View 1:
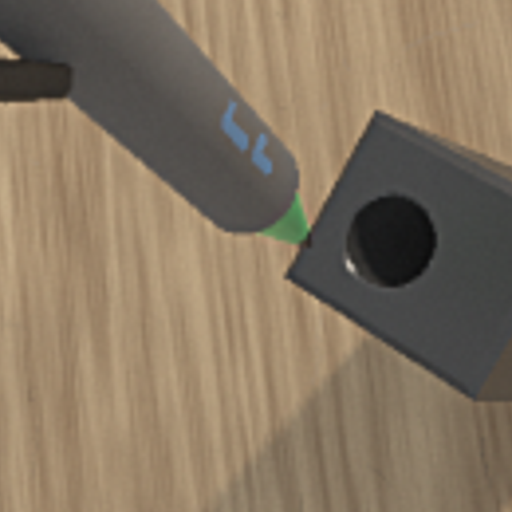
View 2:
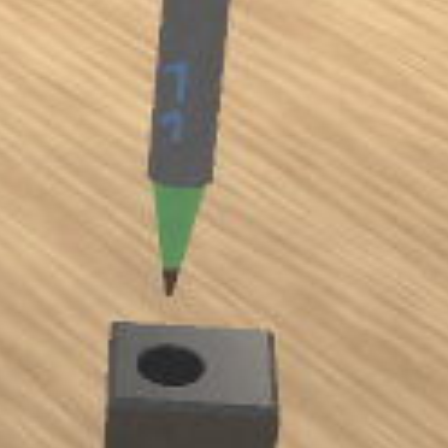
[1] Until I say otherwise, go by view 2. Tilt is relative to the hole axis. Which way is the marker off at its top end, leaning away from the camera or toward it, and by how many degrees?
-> Away from the camera, 14°
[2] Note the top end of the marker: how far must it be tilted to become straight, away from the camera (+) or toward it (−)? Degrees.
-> -14°
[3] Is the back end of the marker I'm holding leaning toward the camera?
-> No.
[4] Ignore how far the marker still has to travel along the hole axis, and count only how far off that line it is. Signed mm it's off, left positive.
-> 1 mm
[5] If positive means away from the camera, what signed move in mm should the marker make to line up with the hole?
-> +4 mm
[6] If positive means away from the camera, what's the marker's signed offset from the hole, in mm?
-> -4 mm
